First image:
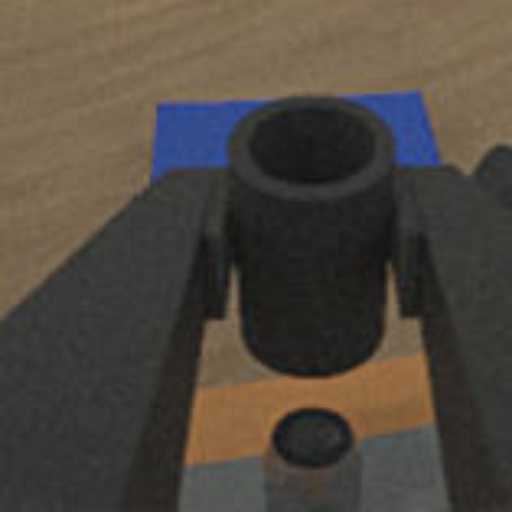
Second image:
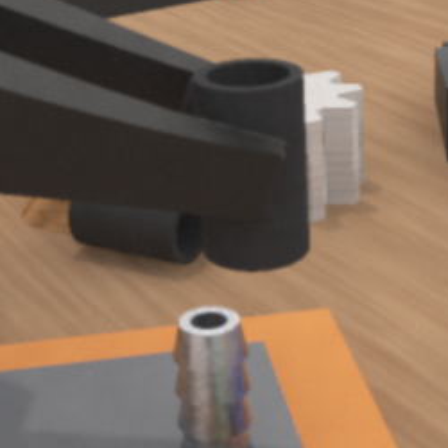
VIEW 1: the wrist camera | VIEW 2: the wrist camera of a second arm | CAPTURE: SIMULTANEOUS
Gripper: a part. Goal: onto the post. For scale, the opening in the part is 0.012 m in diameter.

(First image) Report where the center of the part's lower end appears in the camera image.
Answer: [312, 326]
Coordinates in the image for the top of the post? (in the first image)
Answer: [312, 437]
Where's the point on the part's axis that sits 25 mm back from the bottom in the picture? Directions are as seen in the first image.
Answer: [311, 159]
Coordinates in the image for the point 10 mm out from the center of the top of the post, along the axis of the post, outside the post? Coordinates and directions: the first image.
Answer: [312, 387]
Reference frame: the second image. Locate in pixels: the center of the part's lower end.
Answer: [256, 249]
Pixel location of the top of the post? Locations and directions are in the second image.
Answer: [208, 320]
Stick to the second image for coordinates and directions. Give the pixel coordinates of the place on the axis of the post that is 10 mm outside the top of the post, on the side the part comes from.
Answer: [205, 259]
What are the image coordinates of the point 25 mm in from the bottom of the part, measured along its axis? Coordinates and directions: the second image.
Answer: [248, 87]
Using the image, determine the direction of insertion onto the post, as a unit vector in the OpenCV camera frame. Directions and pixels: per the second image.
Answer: [0.05, 0.96, 0.29]
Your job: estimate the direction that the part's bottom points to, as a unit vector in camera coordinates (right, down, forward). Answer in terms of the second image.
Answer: [0.05, 0.96, 0.29]
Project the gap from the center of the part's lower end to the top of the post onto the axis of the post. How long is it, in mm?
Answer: 11.3 mm
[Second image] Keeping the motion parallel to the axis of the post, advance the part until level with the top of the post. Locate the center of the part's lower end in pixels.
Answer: [259, 320]
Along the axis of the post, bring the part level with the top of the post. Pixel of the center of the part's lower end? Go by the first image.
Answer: [312, 385]
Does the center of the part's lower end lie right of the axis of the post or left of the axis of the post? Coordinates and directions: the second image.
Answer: Right
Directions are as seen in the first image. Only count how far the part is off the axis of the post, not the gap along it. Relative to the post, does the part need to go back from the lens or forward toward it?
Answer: Forward toward the lens, 7.6 mm.
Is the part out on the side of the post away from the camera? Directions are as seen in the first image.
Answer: Yes
